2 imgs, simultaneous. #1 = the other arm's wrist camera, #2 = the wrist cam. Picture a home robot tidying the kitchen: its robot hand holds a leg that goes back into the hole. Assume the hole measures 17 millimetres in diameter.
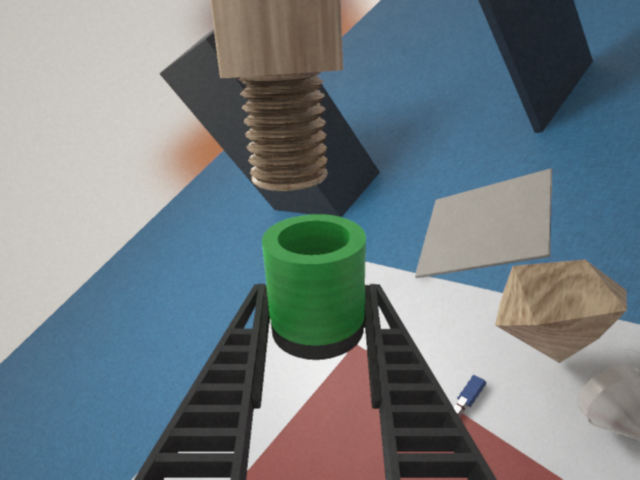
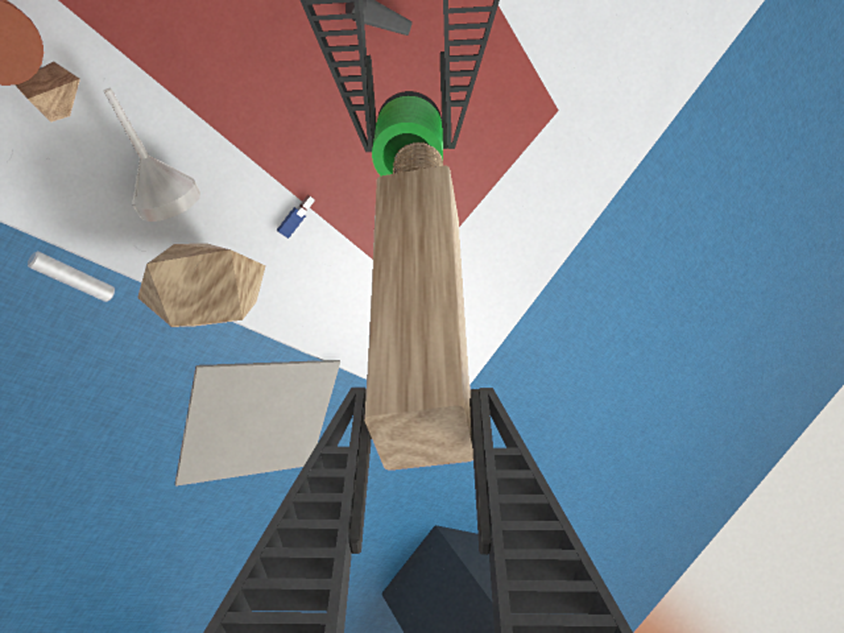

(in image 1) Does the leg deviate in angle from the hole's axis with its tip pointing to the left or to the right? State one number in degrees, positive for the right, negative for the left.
0.9
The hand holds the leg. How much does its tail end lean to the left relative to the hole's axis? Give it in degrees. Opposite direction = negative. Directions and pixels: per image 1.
0.9
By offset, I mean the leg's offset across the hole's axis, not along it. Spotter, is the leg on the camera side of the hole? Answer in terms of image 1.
Yes
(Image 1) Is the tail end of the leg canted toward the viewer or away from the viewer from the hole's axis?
Away
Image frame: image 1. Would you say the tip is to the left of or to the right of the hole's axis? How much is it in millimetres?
Left, 5 mm
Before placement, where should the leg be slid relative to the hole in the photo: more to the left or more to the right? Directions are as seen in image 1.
It should be slid more to the right.
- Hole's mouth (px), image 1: (313, 236)
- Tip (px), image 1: (289, 178)
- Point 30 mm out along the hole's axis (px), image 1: (308, 105)
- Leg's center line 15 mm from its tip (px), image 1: (283, 103)
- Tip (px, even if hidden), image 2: (418, 164)
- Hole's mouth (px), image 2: (407, 156)
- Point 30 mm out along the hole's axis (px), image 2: (404, 202)
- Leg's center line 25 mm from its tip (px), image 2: (418, 209)
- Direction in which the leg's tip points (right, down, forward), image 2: [-0.01, -0.69, 0.73]
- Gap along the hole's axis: 17 mm
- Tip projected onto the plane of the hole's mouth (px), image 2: (419, 141)
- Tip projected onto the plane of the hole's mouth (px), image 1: (294, 248)
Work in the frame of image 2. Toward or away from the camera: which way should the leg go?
Away from the camera
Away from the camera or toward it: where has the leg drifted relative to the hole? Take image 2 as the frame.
Toward it
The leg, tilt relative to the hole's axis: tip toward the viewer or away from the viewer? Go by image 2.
Toward
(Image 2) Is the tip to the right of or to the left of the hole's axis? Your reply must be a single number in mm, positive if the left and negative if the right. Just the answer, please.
-4
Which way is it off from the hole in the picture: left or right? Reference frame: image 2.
Right
